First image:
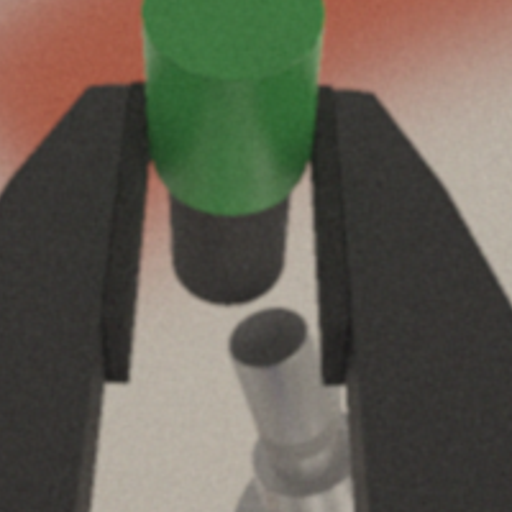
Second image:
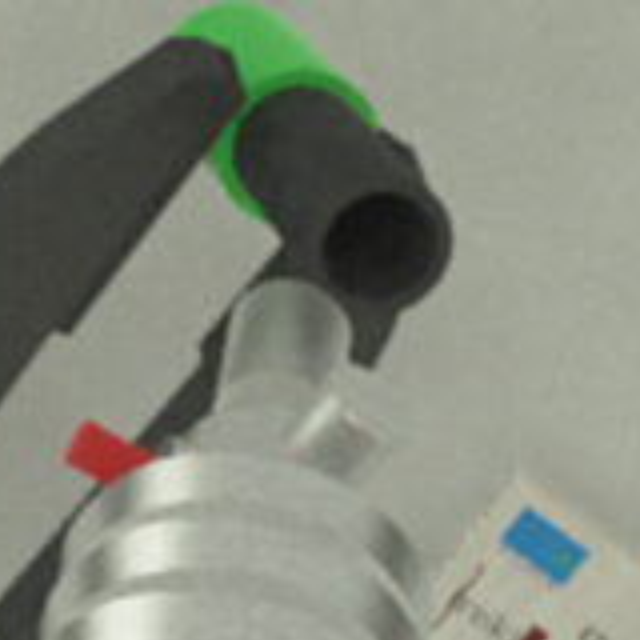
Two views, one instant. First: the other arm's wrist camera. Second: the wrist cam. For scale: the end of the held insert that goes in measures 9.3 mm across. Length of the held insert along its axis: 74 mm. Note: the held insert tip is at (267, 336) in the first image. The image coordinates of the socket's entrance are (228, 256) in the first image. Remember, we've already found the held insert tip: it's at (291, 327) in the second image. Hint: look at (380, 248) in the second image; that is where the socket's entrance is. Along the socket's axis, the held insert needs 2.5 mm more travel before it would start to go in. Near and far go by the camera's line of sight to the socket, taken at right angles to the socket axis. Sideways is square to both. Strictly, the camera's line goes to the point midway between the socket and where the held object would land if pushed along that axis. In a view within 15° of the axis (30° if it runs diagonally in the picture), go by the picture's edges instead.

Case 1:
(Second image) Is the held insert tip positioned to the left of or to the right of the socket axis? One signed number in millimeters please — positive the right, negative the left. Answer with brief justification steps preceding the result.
Leading end at (291, 327), socket at (380, 248)
Gap along the axis ≈ 2.5 mm
Pushed straight in, it lands at (281, 312)
Its miss has a component of 117.6 px to the left
Scale that way ≈ 12.26 px/mm
Offset = 117.6 / 12.26 = 9.6 mm
So: -9.6
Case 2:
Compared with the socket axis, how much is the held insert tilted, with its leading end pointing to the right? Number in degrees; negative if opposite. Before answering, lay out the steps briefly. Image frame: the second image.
Leading end at (291, 327)
30 mm back along its center line: (249, 585)
If it were straight, that would be at (427, 551)
The difference has a component of 167.1 px to the left
At about 15.09 px/mm, that's 167.1 / 15.09 = 11.1 mm
Its tail end leans asin(11.1 / 30) = 22° that way, so its leading end points to the right
So: 22
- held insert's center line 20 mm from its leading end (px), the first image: (308, 453)
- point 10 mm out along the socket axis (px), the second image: (426, 306)
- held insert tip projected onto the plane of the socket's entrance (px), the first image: (268, 325)
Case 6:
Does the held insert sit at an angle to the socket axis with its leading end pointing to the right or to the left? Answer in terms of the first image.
left
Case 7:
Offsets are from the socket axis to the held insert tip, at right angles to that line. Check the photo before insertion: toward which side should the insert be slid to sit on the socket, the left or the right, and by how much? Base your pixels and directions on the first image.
The left, 4.7 mm
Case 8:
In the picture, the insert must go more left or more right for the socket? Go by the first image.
More left
